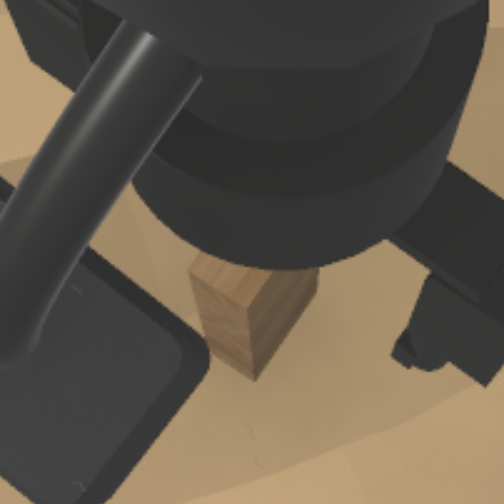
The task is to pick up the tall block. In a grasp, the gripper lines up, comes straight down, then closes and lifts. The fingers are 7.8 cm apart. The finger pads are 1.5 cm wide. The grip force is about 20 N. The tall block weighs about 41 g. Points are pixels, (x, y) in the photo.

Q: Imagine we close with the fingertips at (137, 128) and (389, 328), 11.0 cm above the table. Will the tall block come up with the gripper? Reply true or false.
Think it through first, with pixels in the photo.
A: Way in: clear.
The fingers overlap it by 1.6 cm from their tips.
Width at the pads: 1.7 cm
Once gripped, the pads press on it head-on.
Weight: about 41 g
Center of mass: (260, 282), 0.4 cm horizontally from the middle of where it's gripped
The pads can hold that.
Answer: true
